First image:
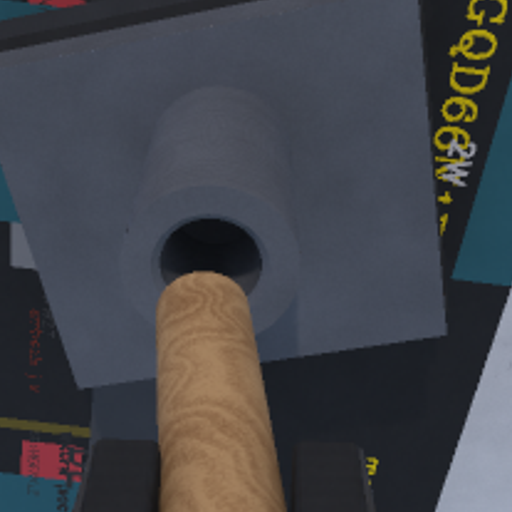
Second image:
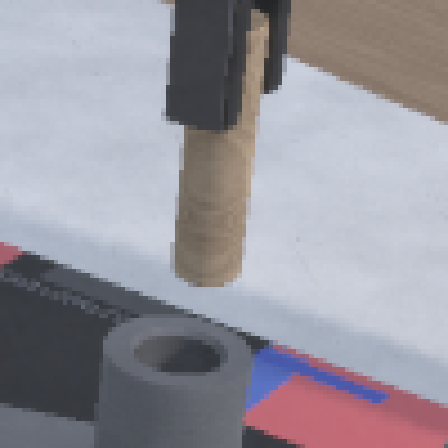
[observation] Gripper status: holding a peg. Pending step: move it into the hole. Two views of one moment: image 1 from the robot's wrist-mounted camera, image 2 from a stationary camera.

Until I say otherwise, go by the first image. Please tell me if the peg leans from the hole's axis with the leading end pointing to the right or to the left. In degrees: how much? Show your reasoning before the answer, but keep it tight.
Leading end at (202, 310)
50 mm back along its center line: (219, 477)
If it were straight, that would be at (186, 481)
The difference has a component of 32.2 px to the right
At about 6.48 px/mm, that's 32.2 / 6.48 = 5.0 mm
Its rear end leans asin(5.0 / 50) = 6° that way, so its leading end points to the left
=> 6° left

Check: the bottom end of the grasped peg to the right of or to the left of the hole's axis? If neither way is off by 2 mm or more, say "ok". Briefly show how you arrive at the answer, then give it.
Leading end at (202, 310), hole at (210, 269)
Gap along the axis ≈ 25.8 mm
Pushed straight in, it lands at (208, 249)
Its miss has a component of 3.9 px to the left
Scale that way ≈ 4.44 px/mm
Offset = 3.9 / 4.44 = 0.9 mm
=> ok

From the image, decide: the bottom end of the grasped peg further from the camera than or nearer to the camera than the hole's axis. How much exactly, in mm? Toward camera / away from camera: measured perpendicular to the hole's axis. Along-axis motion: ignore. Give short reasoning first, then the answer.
The first image: leading end at (202, 310), hole at (210, 269)
The second image: leading end at (206, 270), hole at (178, 350)
Let g be the gap along the axis, d the offset away from the first image's camera, and s the offset to the right in the first image
s ≈ -0.9 mm
In the first image it looks 8.4 mm out along the axis: 0.49 g + 0.87 d = 8.4
In the second image it looks 22.1 mm out along the axis: 0.88 g + 0.2 d - 0.43 s = 22.1
Solving: g = 25.8 mm, d = -4.9 mm
=> 4.9 mm nearer
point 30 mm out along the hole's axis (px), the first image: (204, 342)
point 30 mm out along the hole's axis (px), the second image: (190, 252)
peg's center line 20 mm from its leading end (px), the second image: (212, 206)
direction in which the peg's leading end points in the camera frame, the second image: [-0.01, 0.81, 0.58]
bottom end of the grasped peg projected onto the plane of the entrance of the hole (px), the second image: (195, 354)

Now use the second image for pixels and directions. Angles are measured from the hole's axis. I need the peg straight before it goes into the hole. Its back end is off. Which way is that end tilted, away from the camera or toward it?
Toward the camera.

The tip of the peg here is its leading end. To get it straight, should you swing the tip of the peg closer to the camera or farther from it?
closer
